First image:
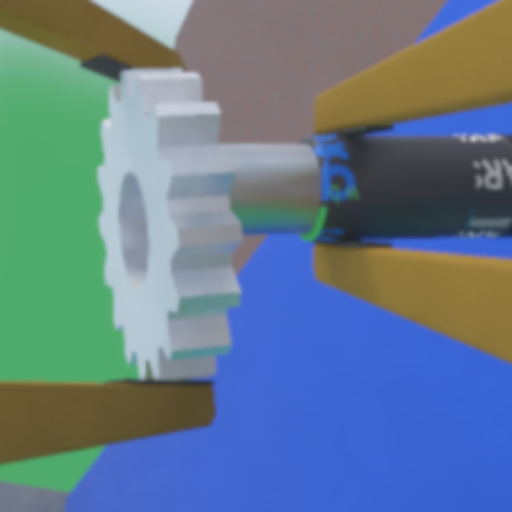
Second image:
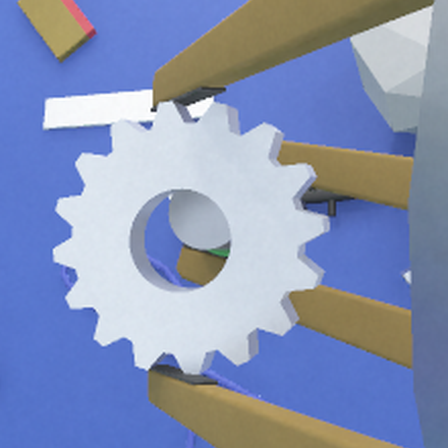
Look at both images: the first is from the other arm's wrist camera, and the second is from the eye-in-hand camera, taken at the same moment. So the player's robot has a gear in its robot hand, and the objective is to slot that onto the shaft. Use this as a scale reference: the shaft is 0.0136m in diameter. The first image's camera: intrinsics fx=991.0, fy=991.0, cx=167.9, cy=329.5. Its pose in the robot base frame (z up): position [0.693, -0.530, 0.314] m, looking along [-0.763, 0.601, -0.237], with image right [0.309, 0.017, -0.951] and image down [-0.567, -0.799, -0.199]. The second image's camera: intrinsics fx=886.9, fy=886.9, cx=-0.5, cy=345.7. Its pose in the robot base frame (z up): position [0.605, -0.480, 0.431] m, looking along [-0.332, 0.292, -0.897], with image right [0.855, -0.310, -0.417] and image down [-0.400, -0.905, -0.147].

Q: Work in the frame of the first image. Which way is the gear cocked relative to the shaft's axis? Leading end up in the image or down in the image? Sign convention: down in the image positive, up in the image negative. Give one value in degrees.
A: -3
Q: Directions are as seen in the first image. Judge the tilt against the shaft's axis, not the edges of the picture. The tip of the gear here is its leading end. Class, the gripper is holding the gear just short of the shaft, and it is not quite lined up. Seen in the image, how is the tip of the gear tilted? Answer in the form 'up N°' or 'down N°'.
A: up 3°
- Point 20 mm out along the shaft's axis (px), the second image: (171, 205)
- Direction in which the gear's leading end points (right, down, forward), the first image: [0.96, -0.10, 0.27]
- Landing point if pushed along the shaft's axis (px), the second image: (194, 239)
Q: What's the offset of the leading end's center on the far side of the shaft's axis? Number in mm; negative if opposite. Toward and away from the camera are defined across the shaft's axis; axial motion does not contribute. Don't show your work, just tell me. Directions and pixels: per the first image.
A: 0.6
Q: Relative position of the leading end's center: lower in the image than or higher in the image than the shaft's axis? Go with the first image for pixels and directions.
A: Lower
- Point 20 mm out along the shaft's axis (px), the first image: (65, 192)
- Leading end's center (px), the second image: (191, 239)
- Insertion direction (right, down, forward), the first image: [0.97, -0.05, 0.23]
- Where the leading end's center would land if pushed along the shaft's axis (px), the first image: (198, 226)
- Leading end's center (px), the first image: (187, 226)
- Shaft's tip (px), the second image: (205, 210)
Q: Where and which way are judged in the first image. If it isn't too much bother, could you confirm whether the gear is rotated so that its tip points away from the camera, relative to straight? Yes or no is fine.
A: Yes
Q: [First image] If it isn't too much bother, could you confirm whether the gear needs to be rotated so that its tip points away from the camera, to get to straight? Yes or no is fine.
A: No
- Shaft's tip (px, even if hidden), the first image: (199, 190)
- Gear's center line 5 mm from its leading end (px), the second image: (184, 240)
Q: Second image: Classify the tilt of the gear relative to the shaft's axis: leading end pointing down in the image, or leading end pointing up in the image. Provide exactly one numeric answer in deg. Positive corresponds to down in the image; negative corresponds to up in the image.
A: -3
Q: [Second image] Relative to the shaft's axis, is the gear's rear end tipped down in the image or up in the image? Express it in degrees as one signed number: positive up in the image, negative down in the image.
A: -3
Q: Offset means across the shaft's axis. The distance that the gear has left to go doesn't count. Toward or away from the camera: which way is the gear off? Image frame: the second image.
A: Away from the camera
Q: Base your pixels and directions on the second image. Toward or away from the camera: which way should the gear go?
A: Toward the camera
